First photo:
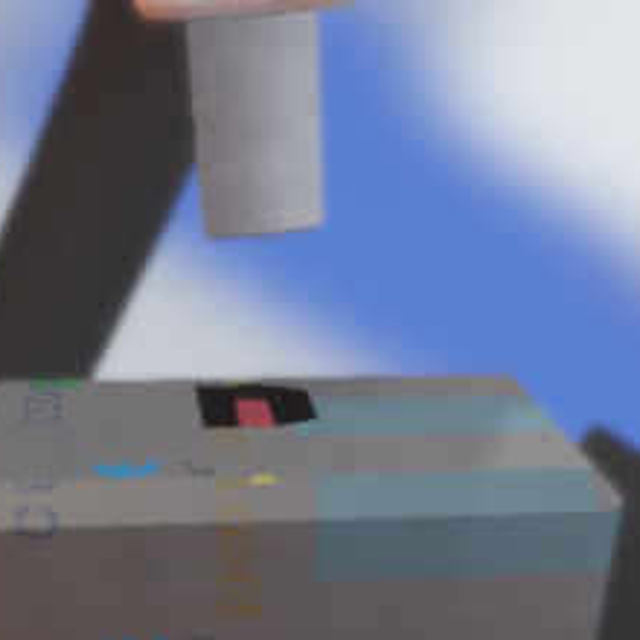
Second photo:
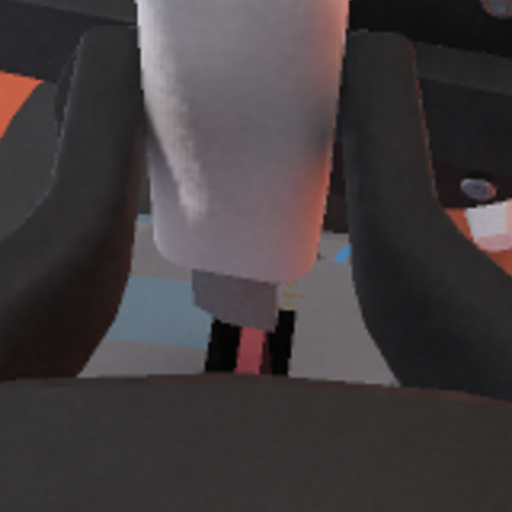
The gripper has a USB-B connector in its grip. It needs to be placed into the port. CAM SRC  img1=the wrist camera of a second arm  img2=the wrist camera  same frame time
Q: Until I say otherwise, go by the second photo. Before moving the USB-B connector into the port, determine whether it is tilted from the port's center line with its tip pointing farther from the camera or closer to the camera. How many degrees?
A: farther, 1°
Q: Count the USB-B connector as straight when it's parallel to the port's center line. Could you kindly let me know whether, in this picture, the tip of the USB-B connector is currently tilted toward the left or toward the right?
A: The tip is tilted toward the left.
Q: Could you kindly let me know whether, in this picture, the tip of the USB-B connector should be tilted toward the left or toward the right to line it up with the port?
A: The tip should be tilted toward the right.
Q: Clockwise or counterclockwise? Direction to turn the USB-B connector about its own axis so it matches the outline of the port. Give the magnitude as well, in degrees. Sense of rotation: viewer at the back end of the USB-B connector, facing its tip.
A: counterclockwise, 2°
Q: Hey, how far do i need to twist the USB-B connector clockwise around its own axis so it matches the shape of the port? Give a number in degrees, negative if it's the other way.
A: -2
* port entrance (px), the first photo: x=256, y=404
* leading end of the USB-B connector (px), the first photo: x=260, y=222
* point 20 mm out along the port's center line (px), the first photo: x=262, y=81
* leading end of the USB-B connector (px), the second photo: x=241, y=284
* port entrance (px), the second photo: x=249, y=347
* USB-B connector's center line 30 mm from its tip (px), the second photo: x=245, y=73
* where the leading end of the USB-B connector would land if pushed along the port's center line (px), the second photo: x=249, y=347
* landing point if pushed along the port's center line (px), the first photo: x=256, y=404
